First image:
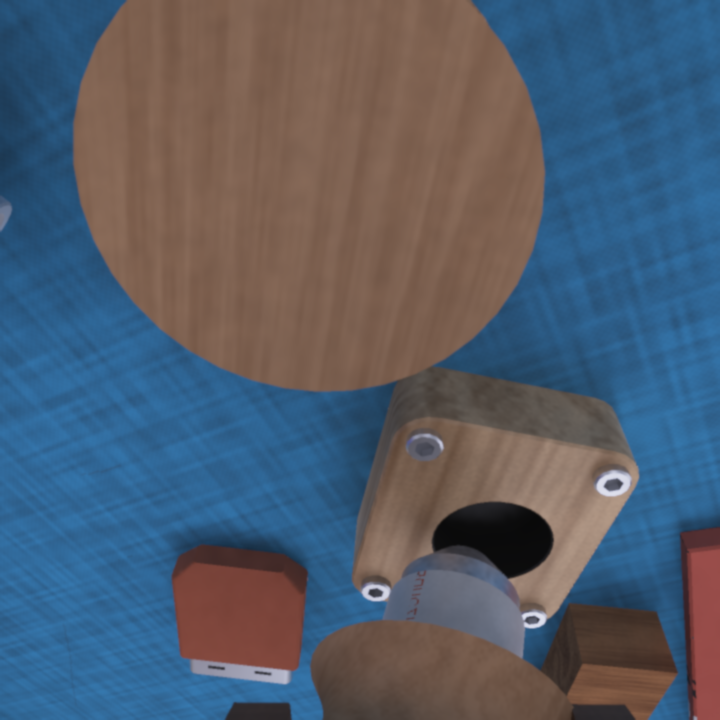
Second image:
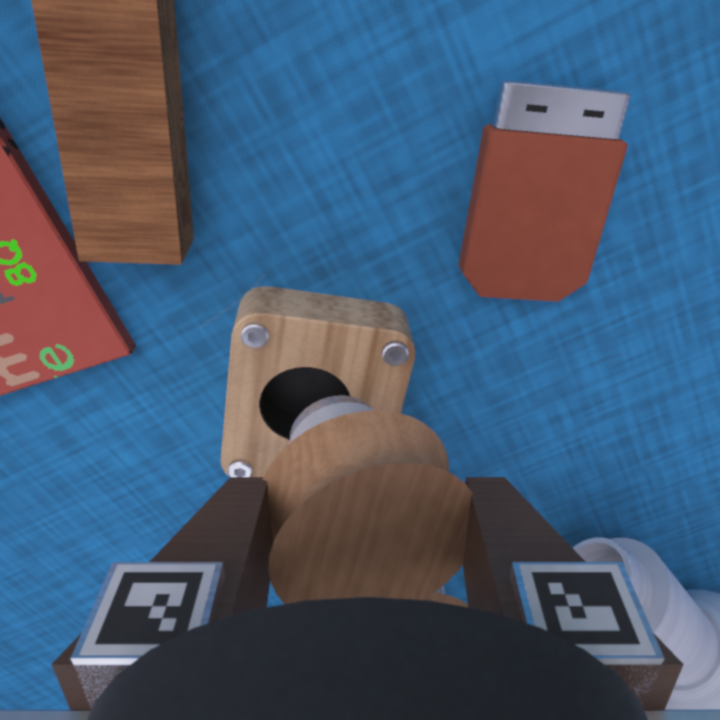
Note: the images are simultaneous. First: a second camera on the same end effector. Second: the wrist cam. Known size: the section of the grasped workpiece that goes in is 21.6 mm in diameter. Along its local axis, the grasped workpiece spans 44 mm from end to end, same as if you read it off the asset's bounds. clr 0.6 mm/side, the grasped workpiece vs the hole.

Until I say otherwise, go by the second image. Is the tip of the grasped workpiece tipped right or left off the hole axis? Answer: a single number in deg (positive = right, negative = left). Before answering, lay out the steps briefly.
Tip at (328, 416)
30 mm back along its center line: (359, 499)
If it were straight, that would be at (329, 502)
The difference has a component of 30.4 px right
At about 4.79 px/mm, that's 30.4 / 4.79 = 6.3 mm
Its tail end leans asin(6.3 / 30) = 12° that way, so its tip points left
Final answer: -12
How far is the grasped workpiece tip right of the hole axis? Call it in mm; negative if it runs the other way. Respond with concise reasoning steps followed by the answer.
Tip at (328, 416), hole at (305, 406)
Gap along the axis ≈ 5.1 mm
Pushed straight in, it lands at (328, 404)
Its miss has a component of 22.4 px right
Scale that way ≈ 3.93 px/mm
Offset = 22.4 / 3.93 = 5.7 mm
Final answer: 5.7
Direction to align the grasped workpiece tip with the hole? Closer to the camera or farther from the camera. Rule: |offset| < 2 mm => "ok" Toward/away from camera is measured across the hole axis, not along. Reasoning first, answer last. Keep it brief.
The second image: tip at (328, 416), hole at (305, 406)
The first image: tip at (464, 564), hole at (492, 543)
Let g be the gap along the axis, d the offset away from the second image's camera, and s the offset to the right in the second image
s ≈ 5.7 mm
In the second image it looks 2.5 mm out along the axis: 0.58 g + 0.81 d - 0.02 s = 2.5
In the first image it looks 3.4 mm out along the axis: 0.78 g - 0.61 d - 0.16 s = 3.4
Solving: g = 5.2 mm, d = -0.5 mm
Final answer: ok
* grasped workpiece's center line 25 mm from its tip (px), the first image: (440, 691)
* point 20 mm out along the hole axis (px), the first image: (504, 638)
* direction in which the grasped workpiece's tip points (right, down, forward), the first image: [0.27, -0.54, 0.80]
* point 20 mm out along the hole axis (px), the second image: (303, 457)
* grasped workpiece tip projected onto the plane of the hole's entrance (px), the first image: (462, 542)
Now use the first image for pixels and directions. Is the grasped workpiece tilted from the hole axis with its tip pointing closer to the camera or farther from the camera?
farther
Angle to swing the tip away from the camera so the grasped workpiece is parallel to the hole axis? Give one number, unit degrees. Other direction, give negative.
-2
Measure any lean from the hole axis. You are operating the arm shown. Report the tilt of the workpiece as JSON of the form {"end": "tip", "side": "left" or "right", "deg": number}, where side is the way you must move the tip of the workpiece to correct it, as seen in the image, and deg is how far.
{"end": "tip", "side": "left", "deg": 12}
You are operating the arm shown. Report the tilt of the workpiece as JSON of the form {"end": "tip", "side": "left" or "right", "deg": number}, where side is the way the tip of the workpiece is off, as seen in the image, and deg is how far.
{"end": "tip", "side": "right", "deg": 12}
